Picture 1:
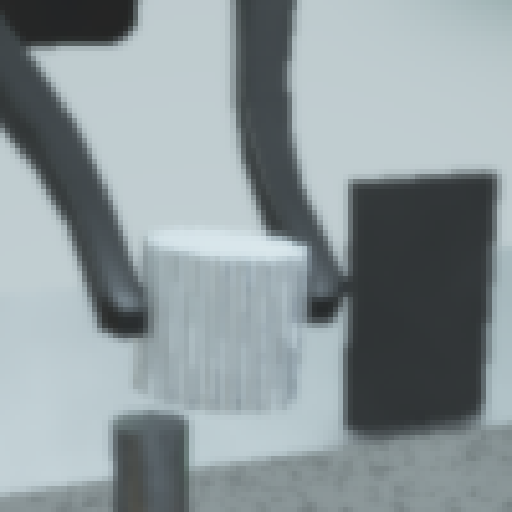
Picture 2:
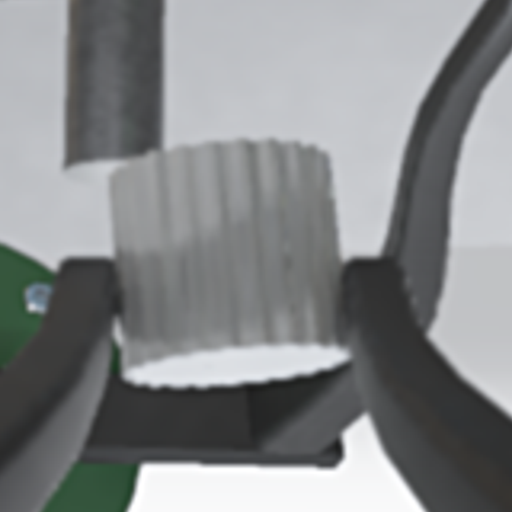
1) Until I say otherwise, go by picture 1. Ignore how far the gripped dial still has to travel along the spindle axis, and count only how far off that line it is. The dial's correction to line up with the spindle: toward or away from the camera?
Toward
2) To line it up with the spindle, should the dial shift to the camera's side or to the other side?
the camera's side
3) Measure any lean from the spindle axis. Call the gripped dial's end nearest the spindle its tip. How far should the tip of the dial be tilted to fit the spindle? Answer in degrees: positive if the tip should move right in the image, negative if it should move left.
+5°
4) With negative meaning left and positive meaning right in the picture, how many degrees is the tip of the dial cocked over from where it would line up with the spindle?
-5°
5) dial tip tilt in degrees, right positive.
-5
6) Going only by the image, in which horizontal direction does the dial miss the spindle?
Rightward
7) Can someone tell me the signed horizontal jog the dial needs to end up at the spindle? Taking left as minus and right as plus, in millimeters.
-6.6 mm
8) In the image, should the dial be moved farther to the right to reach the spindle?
No
